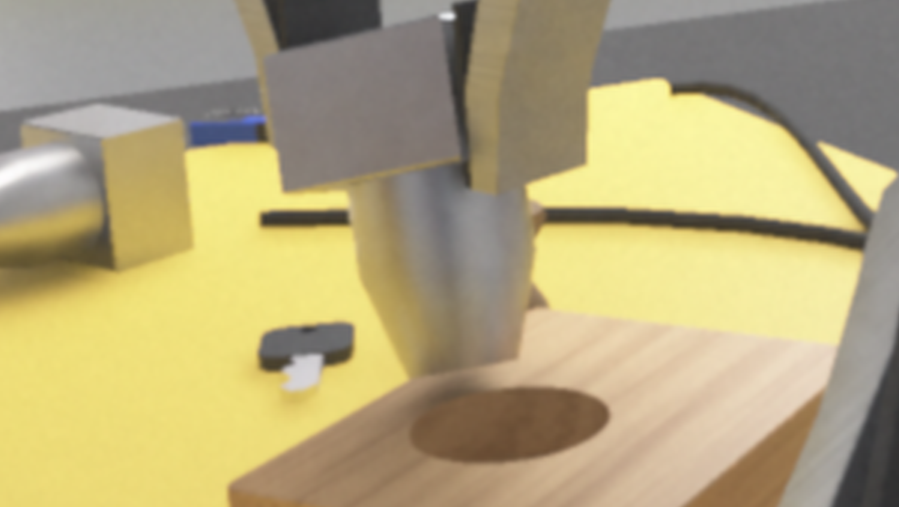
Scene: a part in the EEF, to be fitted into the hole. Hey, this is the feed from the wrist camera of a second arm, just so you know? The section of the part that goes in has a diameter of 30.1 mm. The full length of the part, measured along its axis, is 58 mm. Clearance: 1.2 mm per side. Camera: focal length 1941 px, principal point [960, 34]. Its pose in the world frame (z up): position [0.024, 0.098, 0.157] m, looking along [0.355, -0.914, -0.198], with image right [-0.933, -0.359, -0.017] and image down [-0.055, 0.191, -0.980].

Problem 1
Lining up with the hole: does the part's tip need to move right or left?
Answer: right
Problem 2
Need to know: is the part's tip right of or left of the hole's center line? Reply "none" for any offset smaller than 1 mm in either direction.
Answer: left
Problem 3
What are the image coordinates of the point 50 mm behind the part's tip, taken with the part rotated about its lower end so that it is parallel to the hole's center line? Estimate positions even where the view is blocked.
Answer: [443, 85]
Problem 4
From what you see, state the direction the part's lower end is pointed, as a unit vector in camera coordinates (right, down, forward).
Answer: [0.17, 0.98, -0.10]
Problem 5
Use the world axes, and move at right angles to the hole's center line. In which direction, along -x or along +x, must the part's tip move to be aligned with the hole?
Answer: -x
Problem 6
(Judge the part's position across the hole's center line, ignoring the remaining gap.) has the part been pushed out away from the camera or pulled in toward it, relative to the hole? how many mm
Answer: pushed out away from the camera, 17 mm
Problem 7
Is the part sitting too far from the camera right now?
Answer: Yes
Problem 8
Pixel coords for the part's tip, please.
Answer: [463, 368]
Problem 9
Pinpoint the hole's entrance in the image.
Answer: [510, 423]
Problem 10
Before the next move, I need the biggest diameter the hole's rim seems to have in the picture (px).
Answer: 203 px
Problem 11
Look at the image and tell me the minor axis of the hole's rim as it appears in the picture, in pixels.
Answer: 74 px
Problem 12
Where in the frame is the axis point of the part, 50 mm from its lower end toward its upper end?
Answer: [422, 82]
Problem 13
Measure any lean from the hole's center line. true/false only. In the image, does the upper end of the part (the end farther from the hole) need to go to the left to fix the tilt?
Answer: false
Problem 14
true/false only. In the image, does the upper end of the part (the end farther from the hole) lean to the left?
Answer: true
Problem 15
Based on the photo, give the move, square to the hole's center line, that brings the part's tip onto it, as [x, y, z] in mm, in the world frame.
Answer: [-15.4, 9.3, 0.0]
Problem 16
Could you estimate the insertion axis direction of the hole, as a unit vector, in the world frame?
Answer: [0.00, 0.00, -1.00]
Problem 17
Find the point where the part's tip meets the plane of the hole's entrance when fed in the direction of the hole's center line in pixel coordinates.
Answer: [465, 391]
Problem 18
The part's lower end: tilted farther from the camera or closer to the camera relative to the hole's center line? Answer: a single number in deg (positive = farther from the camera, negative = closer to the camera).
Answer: -19
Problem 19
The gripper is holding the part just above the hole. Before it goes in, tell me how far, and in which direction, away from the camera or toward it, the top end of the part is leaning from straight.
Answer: 19 degrees, away from the camera
